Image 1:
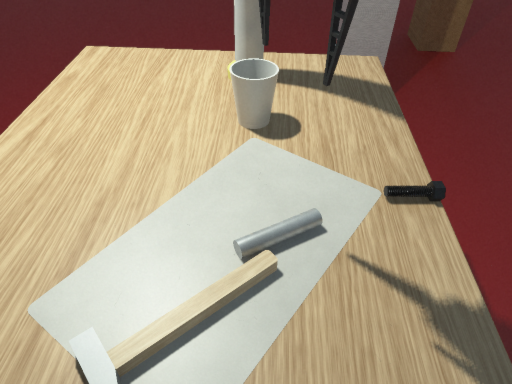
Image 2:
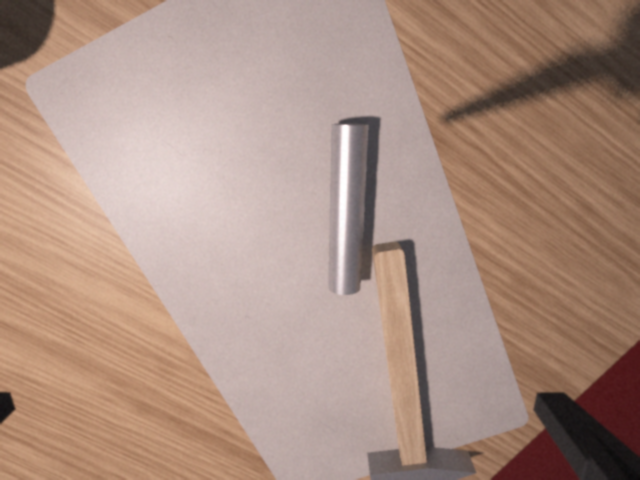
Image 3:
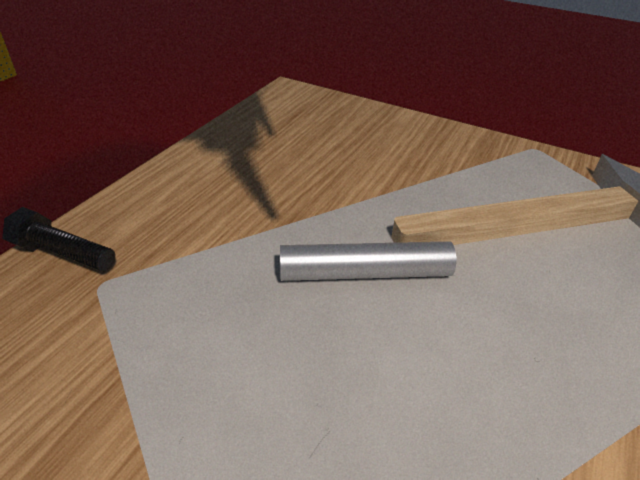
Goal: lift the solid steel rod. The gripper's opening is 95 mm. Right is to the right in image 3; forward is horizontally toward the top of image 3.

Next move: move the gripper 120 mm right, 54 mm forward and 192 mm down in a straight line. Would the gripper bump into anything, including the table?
No.
